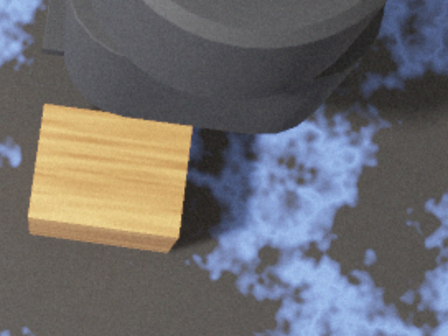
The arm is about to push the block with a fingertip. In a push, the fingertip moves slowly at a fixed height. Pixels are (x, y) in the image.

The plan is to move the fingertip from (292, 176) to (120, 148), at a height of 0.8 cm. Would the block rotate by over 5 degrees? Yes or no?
Yes
